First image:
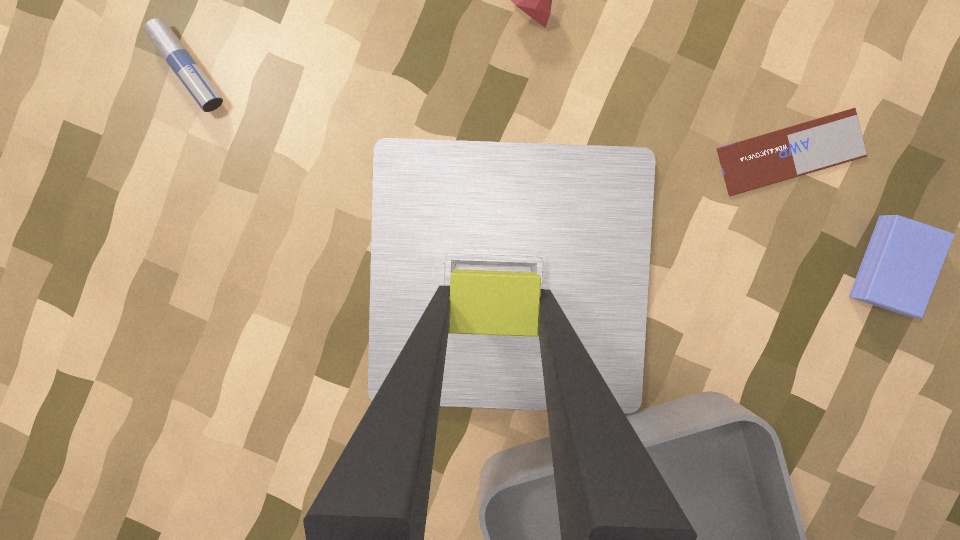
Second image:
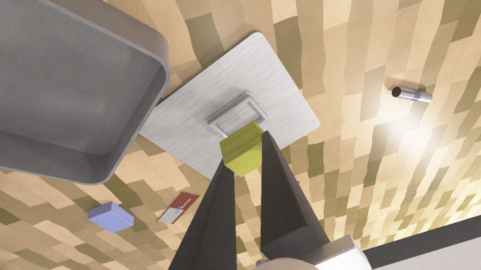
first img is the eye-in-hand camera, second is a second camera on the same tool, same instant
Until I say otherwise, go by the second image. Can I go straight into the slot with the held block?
Yes. It's lined up and straight, so slide it straight in.
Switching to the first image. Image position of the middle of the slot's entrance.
(492, 292)
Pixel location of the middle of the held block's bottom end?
(493, 297)
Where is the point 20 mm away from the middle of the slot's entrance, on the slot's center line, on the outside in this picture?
(493, 297)
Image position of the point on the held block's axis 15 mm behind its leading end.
(494, 301)
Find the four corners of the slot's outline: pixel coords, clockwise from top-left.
(455, 264), (532, 267), (530, 319), (453, 317)
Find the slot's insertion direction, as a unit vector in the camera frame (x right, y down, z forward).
[0.01, -0.06, 1.00]
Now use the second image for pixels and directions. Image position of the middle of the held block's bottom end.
(243, 138)
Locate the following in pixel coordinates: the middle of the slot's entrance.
(239, 122)
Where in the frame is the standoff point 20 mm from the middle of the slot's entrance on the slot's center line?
(243, 138)
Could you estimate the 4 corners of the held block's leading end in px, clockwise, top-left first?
(219, 141), (253, 120), (266, 134), (235, 154)
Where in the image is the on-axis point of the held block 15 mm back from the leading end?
(247, 151)
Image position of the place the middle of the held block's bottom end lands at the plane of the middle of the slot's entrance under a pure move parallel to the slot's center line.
(238, 122)
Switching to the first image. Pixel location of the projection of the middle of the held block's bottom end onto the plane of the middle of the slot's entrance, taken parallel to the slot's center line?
(492, 292)
